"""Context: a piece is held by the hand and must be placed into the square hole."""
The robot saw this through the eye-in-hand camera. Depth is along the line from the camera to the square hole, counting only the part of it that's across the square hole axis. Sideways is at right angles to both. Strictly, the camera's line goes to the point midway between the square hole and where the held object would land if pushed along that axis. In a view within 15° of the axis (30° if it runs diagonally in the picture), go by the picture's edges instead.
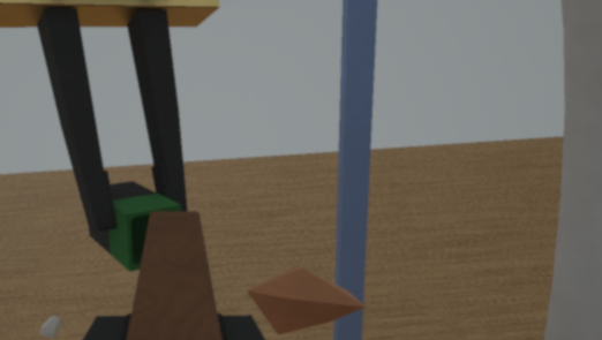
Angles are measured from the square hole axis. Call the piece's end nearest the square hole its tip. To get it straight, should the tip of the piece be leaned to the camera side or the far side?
Lean it 23° to the camera side.

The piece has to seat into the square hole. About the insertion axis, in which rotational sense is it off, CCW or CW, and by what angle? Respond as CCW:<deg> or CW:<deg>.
CW:3

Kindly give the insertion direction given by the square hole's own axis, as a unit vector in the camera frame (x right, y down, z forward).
[-0.48, -0.20, 0.85]

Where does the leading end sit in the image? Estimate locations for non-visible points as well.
(174, 235)

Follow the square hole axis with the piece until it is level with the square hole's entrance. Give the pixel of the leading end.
(157, 224)

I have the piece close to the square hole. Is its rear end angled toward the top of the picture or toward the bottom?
Bottom

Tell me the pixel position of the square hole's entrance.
(155, 237)
